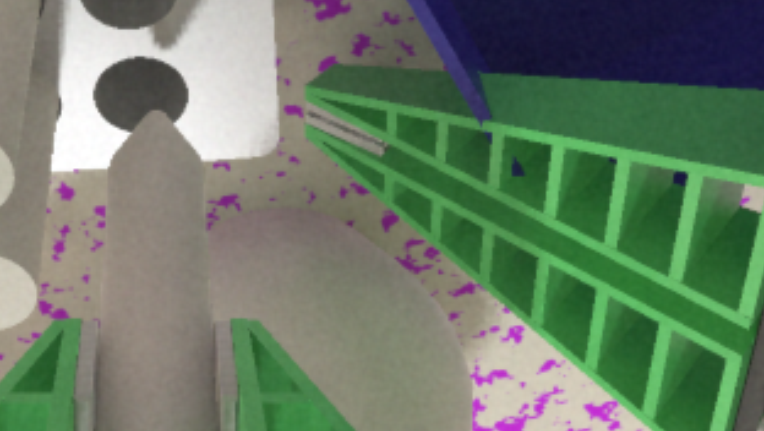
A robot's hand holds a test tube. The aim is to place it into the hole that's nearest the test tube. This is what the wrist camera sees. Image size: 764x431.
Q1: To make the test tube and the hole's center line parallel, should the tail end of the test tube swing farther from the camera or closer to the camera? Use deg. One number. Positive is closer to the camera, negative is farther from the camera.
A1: 0
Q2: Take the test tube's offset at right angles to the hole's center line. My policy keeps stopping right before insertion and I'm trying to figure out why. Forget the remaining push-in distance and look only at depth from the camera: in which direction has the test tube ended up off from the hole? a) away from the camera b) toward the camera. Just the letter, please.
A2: b
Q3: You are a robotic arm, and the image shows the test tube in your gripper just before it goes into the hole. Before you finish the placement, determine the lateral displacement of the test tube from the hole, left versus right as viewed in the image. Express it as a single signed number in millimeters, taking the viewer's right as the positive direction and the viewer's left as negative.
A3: +2.7 mm
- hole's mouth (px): (140, 96)
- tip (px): (156, 119)
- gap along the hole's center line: 8.5 mm
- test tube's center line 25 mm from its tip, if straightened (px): (155, 218)
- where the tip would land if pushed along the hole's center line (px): (156, 89)
